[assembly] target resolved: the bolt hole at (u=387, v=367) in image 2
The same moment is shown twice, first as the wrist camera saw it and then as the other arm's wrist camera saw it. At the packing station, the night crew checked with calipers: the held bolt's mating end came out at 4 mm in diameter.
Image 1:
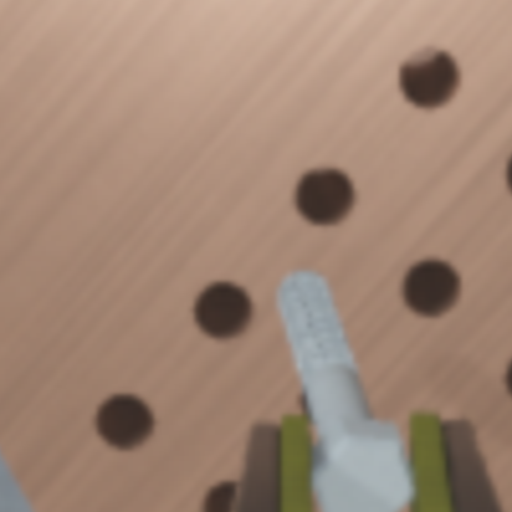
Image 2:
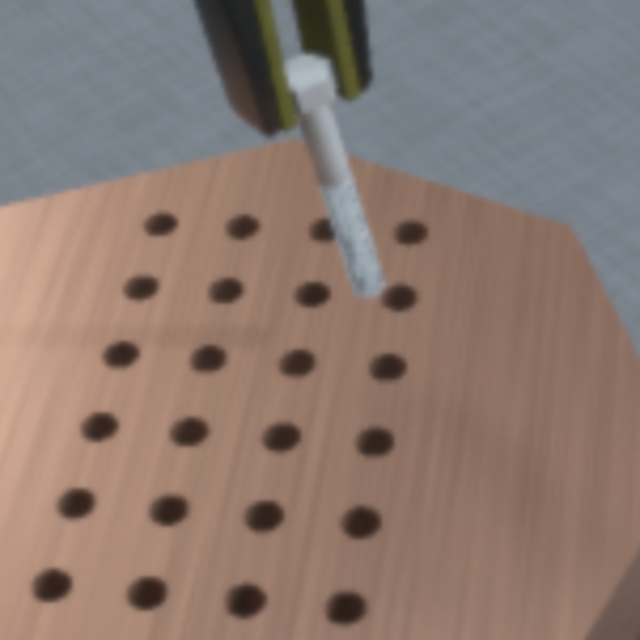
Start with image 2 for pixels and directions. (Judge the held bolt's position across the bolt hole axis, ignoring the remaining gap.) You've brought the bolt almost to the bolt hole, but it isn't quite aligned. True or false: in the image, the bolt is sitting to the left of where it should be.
True

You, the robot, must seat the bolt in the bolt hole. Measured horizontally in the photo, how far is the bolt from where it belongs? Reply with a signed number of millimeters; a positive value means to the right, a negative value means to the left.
-1.3 mm

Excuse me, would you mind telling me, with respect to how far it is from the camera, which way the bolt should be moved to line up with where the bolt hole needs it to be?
Nearer the camera

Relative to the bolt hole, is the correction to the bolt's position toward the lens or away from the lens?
Toward the lens

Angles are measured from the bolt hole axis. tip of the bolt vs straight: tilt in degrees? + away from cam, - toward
-3°

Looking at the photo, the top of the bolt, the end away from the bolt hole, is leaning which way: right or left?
left

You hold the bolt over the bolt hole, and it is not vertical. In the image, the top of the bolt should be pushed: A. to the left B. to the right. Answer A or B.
B

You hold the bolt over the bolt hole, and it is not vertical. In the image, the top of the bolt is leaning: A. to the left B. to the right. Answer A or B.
A
